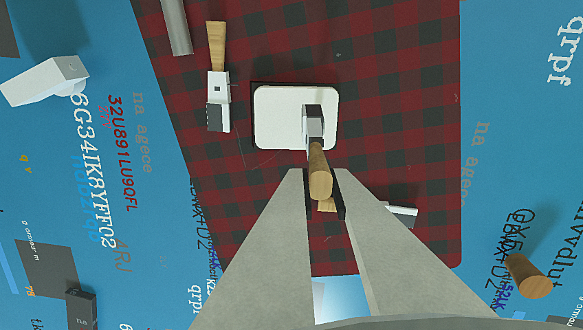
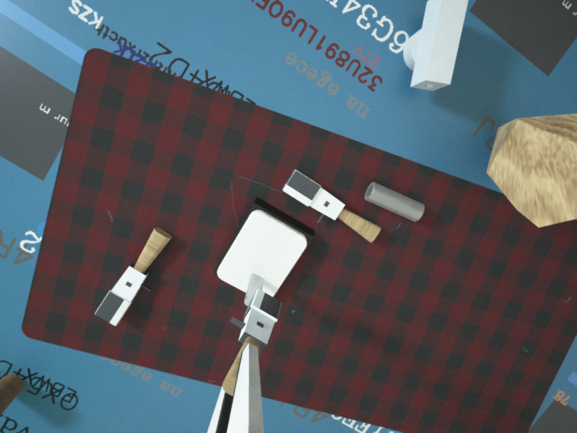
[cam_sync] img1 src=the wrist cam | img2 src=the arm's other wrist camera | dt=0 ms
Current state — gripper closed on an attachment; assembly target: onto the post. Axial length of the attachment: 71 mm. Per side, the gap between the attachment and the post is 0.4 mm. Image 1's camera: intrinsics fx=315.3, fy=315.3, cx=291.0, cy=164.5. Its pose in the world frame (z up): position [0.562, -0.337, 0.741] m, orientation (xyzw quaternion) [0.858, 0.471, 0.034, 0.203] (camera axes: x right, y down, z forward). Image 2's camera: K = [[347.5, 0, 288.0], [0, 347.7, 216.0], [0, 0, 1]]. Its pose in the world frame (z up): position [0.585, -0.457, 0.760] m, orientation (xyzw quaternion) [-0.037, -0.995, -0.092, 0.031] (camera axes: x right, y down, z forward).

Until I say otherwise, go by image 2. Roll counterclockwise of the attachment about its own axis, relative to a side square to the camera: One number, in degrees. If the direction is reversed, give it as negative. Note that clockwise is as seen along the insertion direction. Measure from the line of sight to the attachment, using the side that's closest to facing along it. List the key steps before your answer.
Across its leading end, its midline runs from [253, 295] to [277, 308]
Square to the camera, that would run from [252, 297] to [278, 306]
So it's rolled about 14° clockwise
Answer: -14
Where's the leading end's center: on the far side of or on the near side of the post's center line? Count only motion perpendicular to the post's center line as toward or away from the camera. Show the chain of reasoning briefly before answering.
Image 2: leading end at [265, 302], post at [252, 304]
Image 1: leading end at [310, 117], post at [321, 127]
Let g be the gap along the axis, d the offset away from image 2's camera, and s the offset to the right in image 2
s ≈ 7.7 mm
In image 2 it looks -2.6 mm out along the axis: 0.52 g + 0.85 d - 0.03 s = -2.6
In image 1 it looks -3.8 mm across the axis (right is positive): 1.0 d - 0.04 s = -3.8
Solving: g = 1.2 mm, d = -3.5 mm
Answer: Near side
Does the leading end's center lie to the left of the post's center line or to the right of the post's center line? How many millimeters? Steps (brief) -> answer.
Leading end at [265, 302], post at [252, 304]
Gap along the axis ≈ 1.1 mm
Pushed straight on, it lands at [265, 300]
Its miss has a component of 13.1 px right
Scale that way ≈ 1.7 px/mm
Offset = 13.1 / 1.7 = 7.7 mm
Answer: Right, 7.7 mm
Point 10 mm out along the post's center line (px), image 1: [322, 132]
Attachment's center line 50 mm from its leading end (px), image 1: [316, 159]
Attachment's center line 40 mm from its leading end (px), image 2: [252, 341]
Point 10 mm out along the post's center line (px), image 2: [250, 313]
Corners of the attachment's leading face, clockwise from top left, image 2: [258, 288], [281, 301], [272, 315], [249, 302]
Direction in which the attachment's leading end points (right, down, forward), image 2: [0.09, -0.24, 0.97]
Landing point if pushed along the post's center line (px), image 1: [310, 117]
